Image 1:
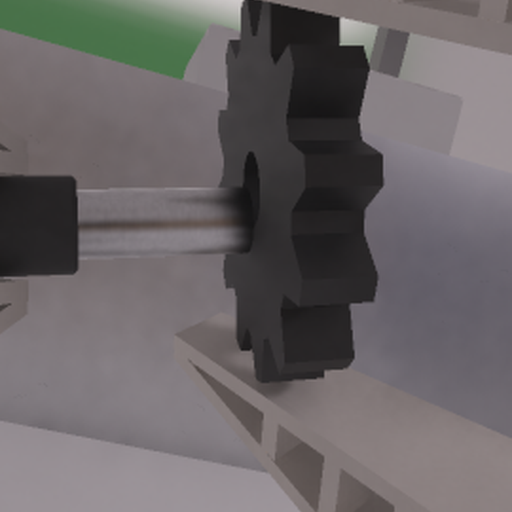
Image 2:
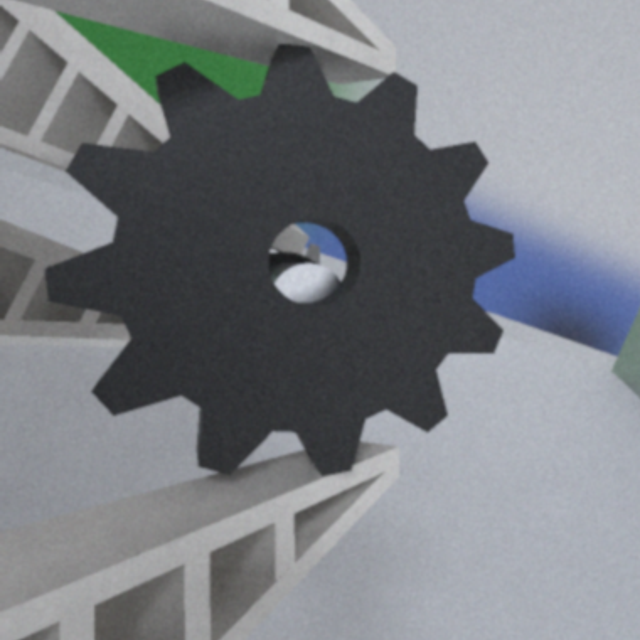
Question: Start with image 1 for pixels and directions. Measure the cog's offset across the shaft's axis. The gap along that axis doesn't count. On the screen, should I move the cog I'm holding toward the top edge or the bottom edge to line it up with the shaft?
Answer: bottom

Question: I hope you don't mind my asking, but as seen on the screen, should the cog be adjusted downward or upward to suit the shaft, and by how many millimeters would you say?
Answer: Downward, 4 mm

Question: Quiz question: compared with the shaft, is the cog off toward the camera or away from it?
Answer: Toward it

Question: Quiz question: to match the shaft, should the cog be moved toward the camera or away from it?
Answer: Away from it

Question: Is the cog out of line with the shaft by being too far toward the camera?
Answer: Yes
